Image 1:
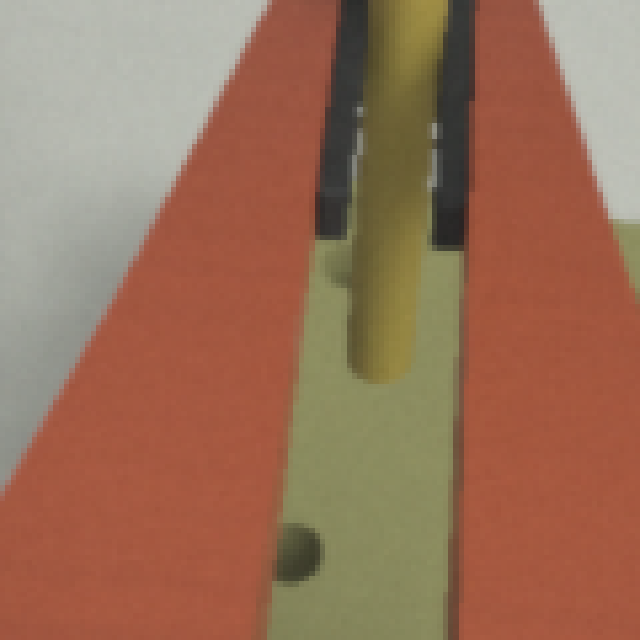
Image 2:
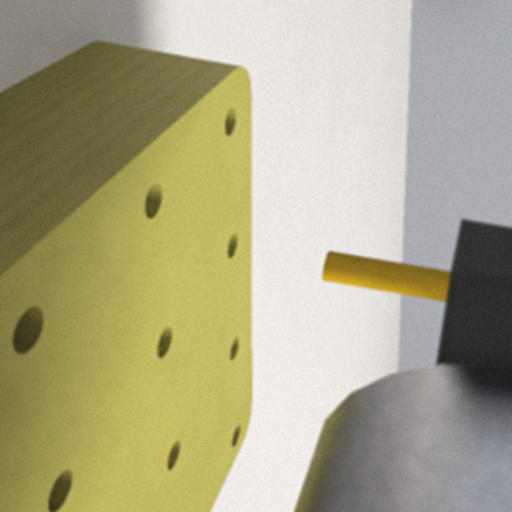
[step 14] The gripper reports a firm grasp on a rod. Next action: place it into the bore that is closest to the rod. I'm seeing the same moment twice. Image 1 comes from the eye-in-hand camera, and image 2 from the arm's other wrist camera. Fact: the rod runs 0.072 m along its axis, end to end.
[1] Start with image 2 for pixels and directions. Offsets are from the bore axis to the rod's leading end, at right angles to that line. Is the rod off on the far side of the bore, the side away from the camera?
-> Yes
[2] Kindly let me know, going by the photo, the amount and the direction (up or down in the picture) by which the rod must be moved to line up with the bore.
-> Up, 6.4 mm
